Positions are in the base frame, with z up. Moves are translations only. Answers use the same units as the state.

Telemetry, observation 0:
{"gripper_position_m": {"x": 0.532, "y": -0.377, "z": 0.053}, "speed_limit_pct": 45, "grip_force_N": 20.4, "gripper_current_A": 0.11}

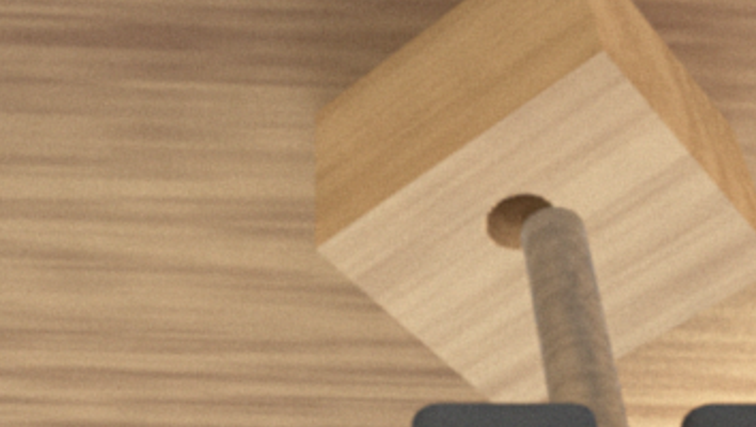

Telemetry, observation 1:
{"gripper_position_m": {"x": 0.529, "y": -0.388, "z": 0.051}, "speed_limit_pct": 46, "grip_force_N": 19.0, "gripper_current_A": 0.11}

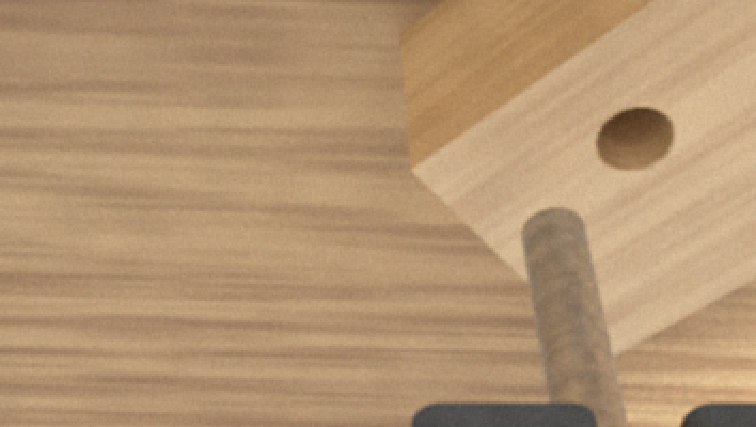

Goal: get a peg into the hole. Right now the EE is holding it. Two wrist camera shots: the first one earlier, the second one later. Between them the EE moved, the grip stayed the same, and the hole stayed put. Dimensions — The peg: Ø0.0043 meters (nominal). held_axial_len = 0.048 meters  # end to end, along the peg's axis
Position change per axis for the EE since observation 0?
{"x": -0.003, "y": -0.011, "z": -0.002}
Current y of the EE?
-0.388 m
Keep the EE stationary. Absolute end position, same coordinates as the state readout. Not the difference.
{"x": 0.529, "y": -0.388, "z": 0.051}
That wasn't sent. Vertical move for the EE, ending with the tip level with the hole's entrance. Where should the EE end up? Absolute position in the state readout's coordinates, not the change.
{"x": 0.529, "y": -0.388, "z": 0.043}
